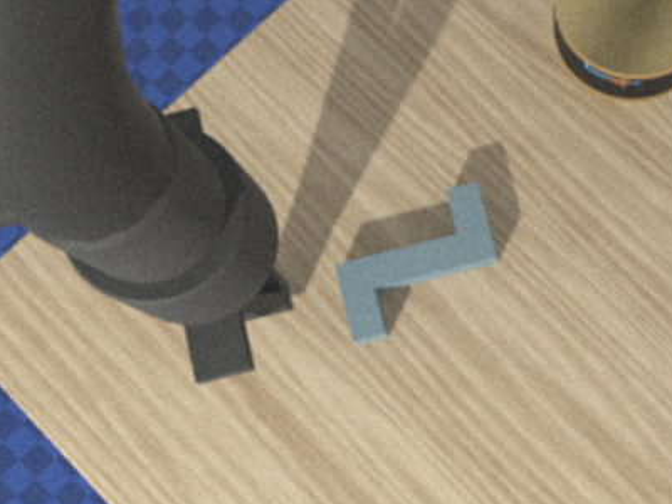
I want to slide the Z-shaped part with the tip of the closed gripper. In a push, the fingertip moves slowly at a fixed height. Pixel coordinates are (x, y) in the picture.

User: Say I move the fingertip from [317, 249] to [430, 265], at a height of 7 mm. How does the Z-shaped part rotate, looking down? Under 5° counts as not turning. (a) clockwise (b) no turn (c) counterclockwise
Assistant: c
